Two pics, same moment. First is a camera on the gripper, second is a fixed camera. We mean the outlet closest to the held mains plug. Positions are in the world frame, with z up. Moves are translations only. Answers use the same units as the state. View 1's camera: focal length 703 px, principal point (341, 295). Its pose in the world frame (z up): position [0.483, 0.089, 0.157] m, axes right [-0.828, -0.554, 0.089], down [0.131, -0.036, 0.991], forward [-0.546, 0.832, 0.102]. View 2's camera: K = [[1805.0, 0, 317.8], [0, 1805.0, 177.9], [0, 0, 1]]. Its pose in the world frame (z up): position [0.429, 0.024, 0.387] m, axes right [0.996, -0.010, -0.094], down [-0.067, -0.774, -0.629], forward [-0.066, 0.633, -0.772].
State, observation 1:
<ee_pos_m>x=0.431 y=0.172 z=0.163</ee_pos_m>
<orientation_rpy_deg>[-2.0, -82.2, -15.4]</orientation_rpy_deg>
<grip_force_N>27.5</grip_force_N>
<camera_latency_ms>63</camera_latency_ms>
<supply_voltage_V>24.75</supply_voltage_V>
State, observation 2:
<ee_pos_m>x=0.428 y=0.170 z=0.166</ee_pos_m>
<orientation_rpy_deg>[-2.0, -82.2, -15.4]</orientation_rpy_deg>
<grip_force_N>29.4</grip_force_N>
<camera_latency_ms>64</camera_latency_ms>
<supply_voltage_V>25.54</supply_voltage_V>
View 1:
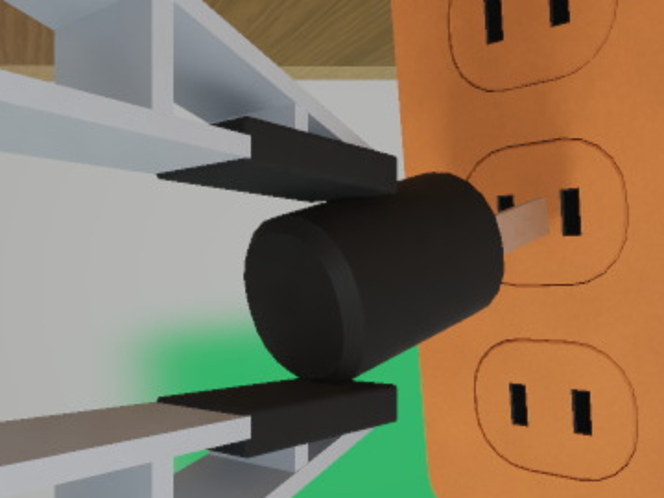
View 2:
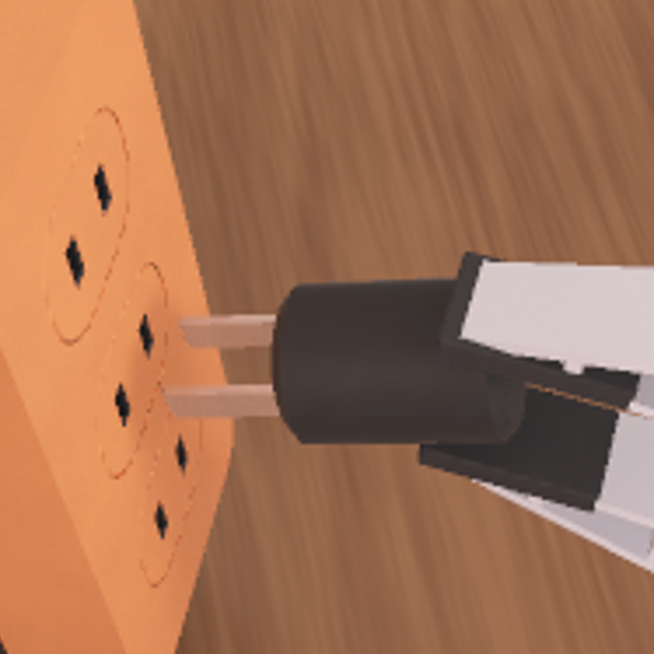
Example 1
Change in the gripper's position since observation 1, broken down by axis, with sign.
x=-0.003 y=-0.002 z=0.003
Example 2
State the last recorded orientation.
[-2.0, -82.2, -15.4]
